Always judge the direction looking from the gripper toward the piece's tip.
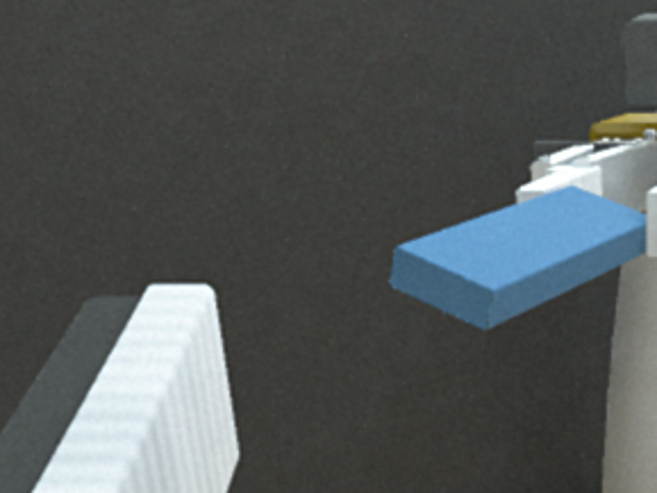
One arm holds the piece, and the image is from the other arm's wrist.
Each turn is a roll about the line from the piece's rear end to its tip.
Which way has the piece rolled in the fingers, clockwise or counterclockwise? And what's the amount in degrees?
16° counterclockwise
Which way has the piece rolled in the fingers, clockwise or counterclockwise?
Counterclockwise
